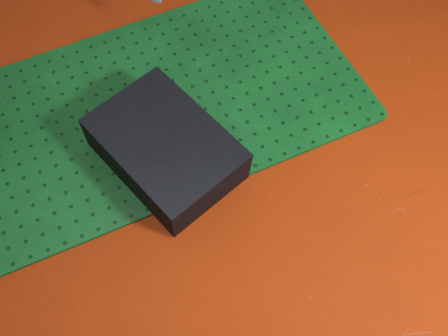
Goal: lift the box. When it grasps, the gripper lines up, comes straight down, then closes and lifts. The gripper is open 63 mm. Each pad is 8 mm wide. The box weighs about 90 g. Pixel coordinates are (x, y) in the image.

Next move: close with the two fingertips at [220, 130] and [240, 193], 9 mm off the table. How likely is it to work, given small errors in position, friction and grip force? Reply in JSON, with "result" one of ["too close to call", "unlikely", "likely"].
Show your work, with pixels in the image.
Way in: clear.
The fingers overlap it by 28 mm from their tips.
They meet a corner or a slope.
That's too steep for friction to hold.
Answer: {"result": "unlikely"}
